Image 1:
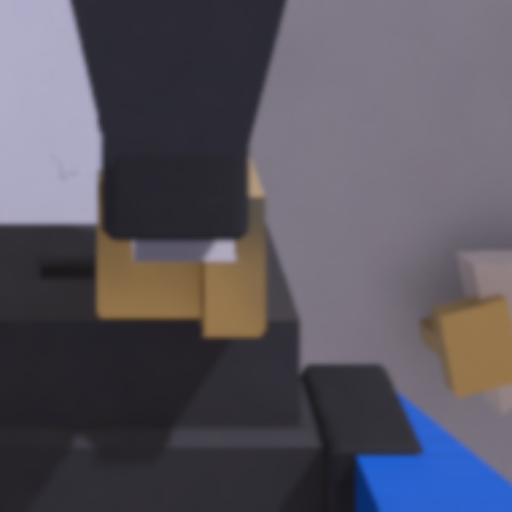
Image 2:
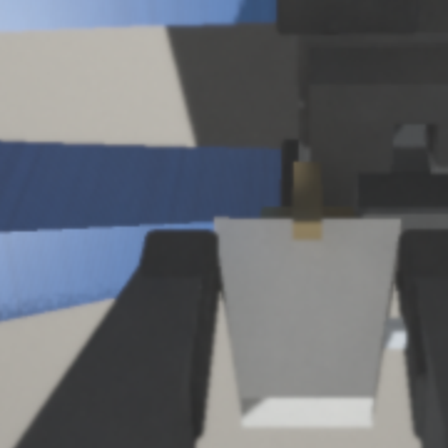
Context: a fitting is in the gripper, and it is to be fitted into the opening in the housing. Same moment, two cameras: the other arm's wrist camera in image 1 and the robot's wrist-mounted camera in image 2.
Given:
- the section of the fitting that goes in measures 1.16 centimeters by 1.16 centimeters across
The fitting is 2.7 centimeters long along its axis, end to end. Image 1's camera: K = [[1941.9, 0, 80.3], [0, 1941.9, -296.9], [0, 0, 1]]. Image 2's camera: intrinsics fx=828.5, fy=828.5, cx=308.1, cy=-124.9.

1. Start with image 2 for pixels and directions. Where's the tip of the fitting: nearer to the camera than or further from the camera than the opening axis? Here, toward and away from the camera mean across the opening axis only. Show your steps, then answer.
Image 2: tip at (307, 197), opening at (412, 169)
Image 1: tip at (176, 311), opening at (123, 268)
Let g be the gap along the axis, d the offset away from image 2's camera, and s the offset to the right in image 2
s ≈ -13.0 mm
In image 2 it looks 1.5 mm out along the axis: 0.68 g + 0.73 d + 0.07 s = 1.5
In image 1 it looks -2.9 mm out along the axis: 0.96 g + 0.03 d + 0.29 s = -2.9
Solving: g = 0.8 mm, d = 2.5 mm
Answer: Further
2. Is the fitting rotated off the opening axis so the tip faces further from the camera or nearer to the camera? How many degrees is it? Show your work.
If it were straight, the fitting would be seen about 44° from end-on
It's seen about 44° from end-on
Its tail end leans 44 - 44 = 0°
Answer: 0°
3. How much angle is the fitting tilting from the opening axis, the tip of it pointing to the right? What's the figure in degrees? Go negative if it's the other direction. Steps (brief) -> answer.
Tip at (307, 197)
20 mm back along its center line: (307, 345)
If it were straight, that would be at (307, 345)
The difference has a component of 0.1 px to the left
At about 9.95 px/mm, that's 0.1 / 9.95 = 0.0 mm
Its tail end leans asin(0.0 / 20) = 0° that way
Answer: 0
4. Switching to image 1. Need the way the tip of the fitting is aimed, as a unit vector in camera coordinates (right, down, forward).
[0.00, 1.00, 0.01]
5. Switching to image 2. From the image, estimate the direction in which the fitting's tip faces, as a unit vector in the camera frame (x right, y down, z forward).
[0.00, -0.38, 0.92]
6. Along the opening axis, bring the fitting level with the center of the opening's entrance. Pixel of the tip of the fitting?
(307, 192)
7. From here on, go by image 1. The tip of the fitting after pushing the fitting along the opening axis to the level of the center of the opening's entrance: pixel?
(176, 321)
